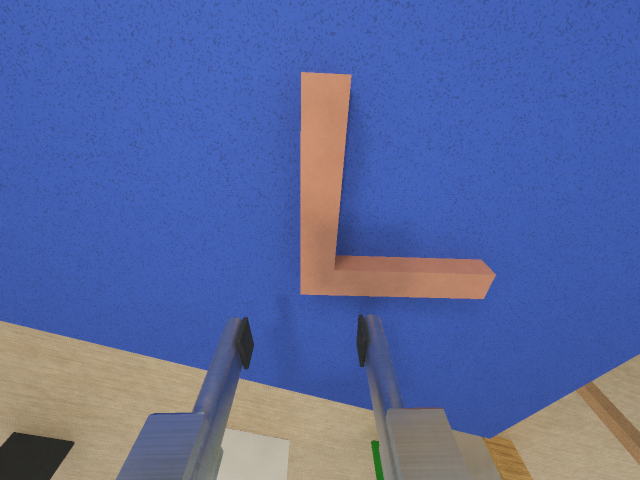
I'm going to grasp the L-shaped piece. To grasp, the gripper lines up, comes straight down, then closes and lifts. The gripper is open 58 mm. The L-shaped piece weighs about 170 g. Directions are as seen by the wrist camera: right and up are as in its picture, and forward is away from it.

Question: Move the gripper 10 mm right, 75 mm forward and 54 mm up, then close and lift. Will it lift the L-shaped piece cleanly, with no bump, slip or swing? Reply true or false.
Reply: true

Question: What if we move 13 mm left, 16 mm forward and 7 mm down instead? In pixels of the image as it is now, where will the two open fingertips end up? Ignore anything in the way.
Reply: (236, 334) and (331, 331)

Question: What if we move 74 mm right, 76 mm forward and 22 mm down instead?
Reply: (362, 325) and (430, 323)

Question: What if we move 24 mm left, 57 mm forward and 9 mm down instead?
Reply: (239, 316) and (314, 315)

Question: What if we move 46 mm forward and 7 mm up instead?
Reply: (268, 298) and (347, 296)

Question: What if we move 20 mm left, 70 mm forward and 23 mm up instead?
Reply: (249, 272) and (320, 270)

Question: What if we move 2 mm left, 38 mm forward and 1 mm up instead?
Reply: (263, 310) and (346, 308)

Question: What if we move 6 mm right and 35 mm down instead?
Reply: (261, 394) and (367, 392)
